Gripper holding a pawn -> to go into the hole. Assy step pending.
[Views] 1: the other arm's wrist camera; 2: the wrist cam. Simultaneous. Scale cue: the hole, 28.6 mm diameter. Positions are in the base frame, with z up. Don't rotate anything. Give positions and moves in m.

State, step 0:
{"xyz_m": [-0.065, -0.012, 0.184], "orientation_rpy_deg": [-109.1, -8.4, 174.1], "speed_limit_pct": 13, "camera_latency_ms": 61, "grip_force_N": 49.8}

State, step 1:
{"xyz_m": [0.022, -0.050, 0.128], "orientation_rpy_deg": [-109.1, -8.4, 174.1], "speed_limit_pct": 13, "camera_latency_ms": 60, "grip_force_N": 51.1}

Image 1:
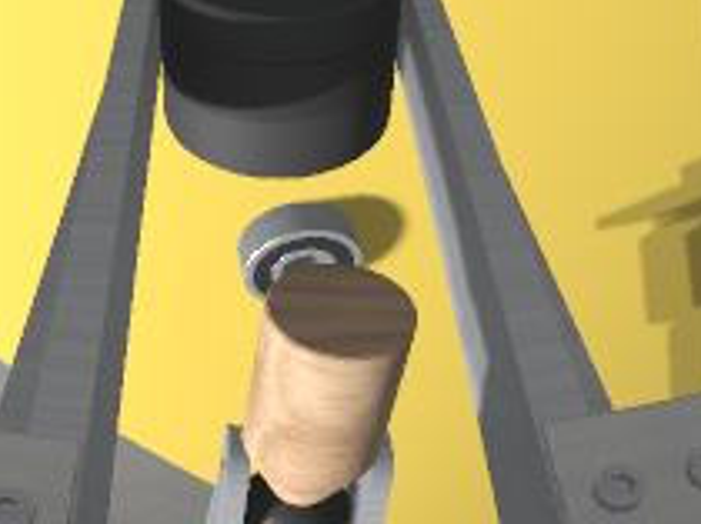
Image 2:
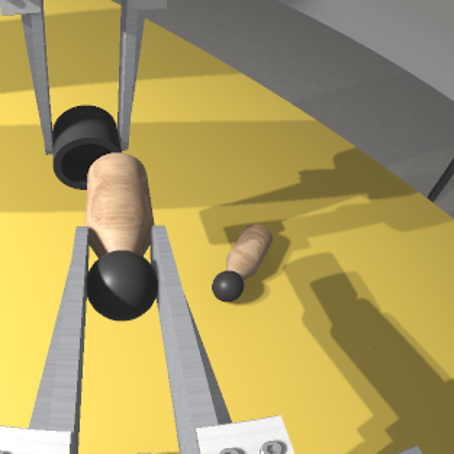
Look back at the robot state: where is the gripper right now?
[0.022, -0.050, 0.128]

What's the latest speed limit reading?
13%
